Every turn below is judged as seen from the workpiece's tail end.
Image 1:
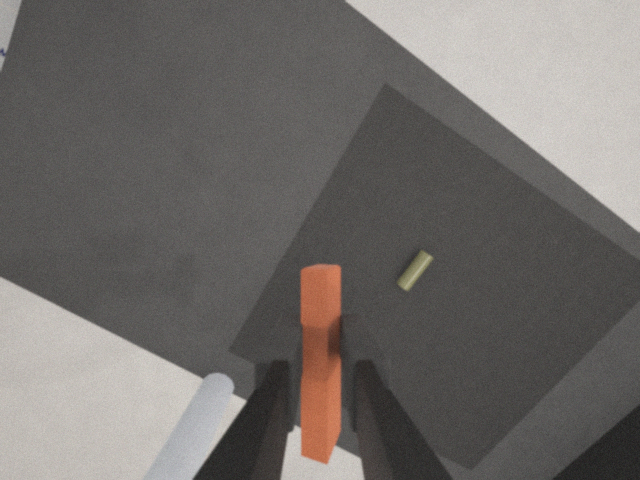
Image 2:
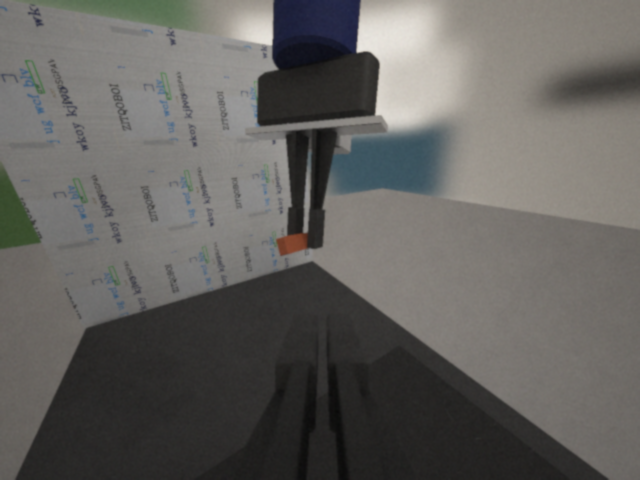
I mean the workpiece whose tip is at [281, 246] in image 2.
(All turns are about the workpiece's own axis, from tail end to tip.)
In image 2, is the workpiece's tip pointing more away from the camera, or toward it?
toward

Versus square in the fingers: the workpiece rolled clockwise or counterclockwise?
clockwise

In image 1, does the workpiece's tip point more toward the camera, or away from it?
away
